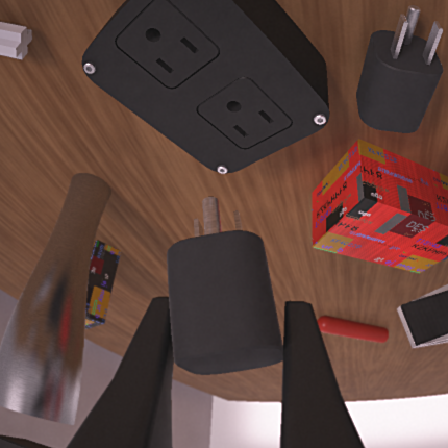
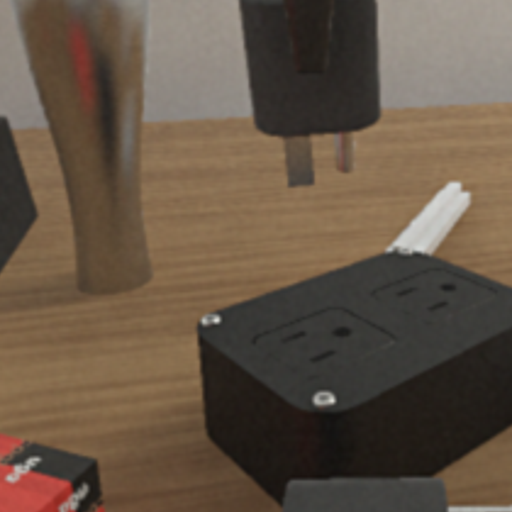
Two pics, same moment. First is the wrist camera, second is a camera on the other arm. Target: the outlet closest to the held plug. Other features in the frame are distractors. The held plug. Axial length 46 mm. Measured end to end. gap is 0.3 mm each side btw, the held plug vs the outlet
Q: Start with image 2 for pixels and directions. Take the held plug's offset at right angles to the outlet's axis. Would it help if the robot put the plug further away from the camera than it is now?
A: No

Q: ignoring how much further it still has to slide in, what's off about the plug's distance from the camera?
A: it's too far

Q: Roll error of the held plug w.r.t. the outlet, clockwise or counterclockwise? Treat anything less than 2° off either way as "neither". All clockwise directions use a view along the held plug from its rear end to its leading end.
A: Clockwise

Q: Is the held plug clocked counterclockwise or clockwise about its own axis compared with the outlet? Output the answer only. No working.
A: Clockwise

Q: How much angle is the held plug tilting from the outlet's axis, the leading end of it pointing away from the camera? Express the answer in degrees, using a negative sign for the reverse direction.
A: +12

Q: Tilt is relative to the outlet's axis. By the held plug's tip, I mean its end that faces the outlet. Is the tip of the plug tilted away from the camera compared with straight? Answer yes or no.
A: yes

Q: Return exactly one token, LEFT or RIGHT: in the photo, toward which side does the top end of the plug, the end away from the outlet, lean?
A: LEFT

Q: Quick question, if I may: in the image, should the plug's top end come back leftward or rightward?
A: It should come back 2° rightward.

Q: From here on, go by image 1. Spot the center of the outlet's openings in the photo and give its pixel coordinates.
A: (244, 116)

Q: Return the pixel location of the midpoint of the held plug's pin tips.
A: (214, 210)

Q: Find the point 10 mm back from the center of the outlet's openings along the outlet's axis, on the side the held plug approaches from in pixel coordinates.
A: (241, 134)

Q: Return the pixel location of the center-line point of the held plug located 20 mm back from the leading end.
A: (220, 271)

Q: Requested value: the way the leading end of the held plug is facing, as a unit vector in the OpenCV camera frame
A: [-0.20, -0.85, 0.50]

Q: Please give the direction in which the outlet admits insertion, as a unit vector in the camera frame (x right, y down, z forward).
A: [0.01, -0.84, 0.54]

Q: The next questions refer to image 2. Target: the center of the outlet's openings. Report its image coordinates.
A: (324, 339)

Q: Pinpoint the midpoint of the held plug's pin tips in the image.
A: (322, 171)

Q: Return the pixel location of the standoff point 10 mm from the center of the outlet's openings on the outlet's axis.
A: (323, 303)

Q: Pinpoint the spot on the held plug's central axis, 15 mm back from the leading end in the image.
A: (317, 115)

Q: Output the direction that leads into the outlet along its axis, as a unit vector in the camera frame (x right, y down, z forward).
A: [0.01, 0.96, 0.28]

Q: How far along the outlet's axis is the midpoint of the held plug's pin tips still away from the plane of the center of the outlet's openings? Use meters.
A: 0.0434 m

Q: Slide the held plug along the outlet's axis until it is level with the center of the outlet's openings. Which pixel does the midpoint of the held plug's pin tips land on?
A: (327, 330)

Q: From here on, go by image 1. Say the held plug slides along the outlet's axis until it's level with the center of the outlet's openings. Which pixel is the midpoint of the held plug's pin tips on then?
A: (232, 114)
